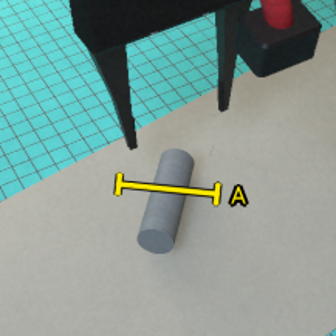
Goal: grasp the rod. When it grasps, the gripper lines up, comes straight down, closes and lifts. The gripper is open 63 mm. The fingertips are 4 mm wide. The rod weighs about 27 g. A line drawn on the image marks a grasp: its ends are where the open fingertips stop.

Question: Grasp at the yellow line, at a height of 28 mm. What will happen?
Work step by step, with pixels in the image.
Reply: Open fingertips: (118, 184) and (217, 193)
Way in: clear.
Between the pads: nothing. They close 5 mm short of it.
Answer: The fingers miss it, and close on air.
